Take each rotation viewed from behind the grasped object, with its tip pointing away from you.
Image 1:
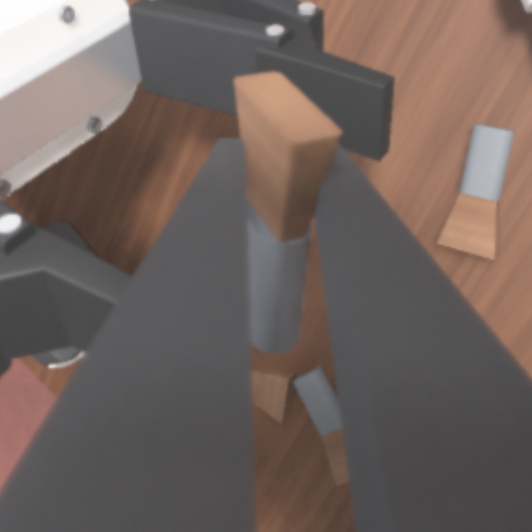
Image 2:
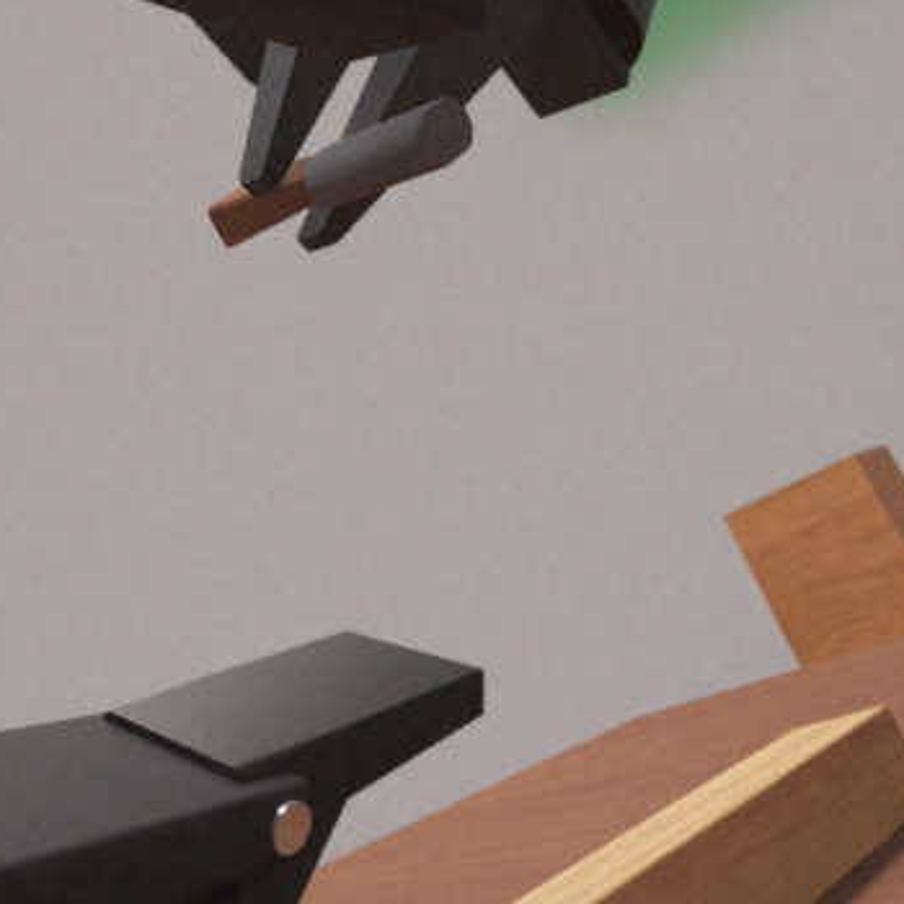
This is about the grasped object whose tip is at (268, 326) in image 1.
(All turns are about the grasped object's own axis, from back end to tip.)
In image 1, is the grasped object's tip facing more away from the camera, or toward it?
away

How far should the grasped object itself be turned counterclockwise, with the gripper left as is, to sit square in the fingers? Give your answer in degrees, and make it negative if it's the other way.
-22

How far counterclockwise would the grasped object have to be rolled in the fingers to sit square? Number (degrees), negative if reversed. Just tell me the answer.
-22
